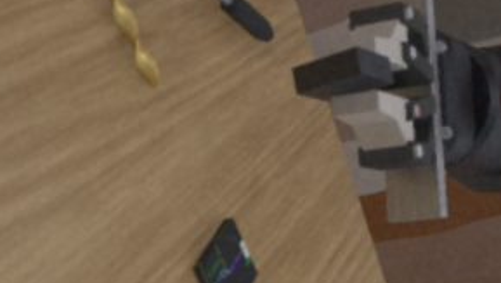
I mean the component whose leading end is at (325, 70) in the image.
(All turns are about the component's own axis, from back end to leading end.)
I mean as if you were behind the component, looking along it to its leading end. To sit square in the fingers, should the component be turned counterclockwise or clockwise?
Counterclockwise
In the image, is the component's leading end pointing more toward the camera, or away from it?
Toward
